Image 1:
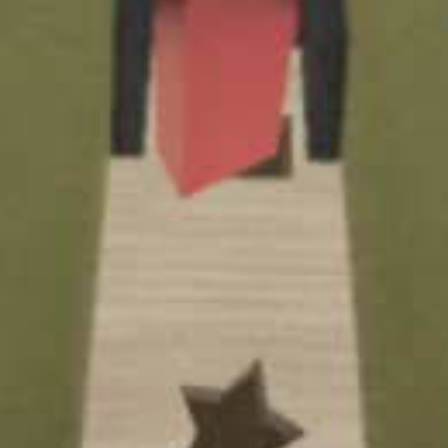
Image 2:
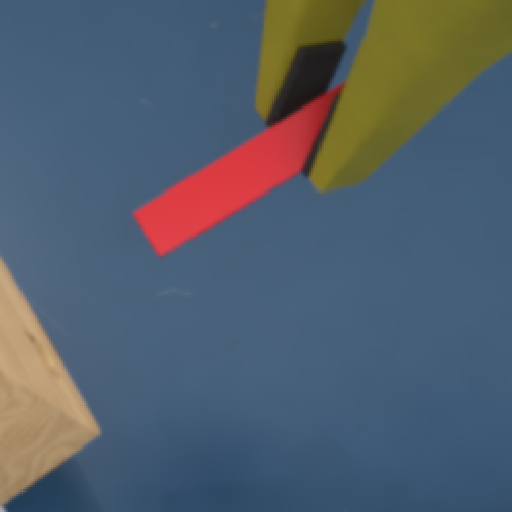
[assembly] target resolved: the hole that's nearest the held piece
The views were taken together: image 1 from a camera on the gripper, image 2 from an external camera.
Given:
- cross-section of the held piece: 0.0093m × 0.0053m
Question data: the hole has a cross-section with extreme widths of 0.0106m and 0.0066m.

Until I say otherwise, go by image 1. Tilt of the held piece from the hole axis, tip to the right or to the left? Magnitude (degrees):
0°
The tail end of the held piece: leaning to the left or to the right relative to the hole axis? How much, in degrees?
0°
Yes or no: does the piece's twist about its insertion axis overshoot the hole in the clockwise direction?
No
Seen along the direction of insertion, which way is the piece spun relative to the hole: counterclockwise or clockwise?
It's spun counterclockwise.
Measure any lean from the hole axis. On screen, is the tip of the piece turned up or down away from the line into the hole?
down
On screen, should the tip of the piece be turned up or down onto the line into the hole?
up
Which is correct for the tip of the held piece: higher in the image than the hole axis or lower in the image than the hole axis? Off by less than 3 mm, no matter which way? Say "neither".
lower
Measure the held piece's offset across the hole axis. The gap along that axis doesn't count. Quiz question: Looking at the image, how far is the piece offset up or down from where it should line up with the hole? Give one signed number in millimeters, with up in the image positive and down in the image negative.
-6.3 mm
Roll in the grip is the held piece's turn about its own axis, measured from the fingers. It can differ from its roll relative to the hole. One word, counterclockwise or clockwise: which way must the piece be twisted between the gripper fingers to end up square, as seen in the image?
clockwise
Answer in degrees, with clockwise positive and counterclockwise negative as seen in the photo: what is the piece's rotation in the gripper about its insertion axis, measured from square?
-28°
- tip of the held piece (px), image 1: [216, 150]
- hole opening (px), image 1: [242, 143]
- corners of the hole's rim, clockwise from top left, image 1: [192, 110], [293, 112], [292, 177], [190, 175]
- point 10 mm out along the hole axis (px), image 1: [245, 123]
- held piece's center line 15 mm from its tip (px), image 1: [220, 82]
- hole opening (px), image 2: [42, 353]
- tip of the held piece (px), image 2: [146, 235]
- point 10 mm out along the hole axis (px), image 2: [85, 322]
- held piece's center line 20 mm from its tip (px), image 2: [241, 177]
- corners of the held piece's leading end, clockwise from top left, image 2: [133, 212], [160, 256], [159, 258], [133, 215]
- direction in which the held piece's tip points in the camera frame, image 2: [-0.85, 0.52, 0.06]
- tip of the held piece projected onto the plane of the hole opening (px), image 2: [20, 329]
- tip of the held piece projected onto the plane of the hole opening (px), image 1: [210, 206]
